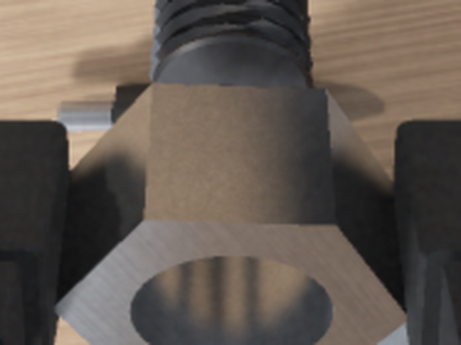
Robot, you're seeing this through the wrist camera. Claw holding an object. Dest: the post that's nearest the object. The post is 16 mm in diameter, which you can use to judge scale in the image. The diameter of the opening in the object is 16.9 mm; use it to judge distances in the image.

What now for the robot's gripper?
It's lined up and straight, so slide it straight on.

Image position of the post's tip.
[231, 92]

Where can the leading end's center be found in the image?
[231, 175]

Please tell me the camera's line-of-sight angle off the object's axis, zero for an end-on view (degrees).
54°

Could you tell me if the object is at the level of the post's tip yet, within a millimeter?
No

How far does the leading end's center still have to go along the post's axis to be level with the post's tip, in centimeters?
0.93 cm

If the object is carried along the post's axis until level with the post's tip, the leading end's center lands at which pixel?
[231, 94]

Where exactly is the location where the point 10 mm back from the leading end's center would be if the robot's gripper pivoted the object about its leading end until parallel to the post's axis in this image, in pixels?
[231, 275]
